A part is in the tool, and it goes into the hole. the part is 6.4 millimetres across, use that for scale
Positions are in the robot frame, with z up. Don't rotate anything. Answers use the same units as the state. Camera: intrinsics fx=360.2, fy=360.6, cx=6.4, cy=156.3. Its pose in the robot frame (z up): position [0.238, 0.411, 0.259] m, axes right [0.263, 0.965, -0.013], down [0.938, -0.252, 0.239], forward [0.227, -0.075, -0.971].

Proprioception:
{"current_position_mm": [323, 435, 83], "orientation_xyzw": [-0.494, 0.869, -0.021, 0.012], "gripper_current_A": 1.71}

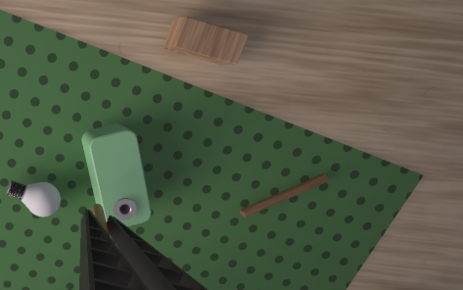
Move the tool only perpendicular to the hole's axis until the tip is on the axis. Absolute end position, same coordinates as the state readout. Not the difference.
[335, 455, 83]
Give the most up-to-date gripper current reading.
1.71 A
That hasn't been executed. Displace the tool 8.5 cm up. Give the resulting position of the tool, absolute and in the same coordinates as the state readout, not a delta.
[323, 435, 168]
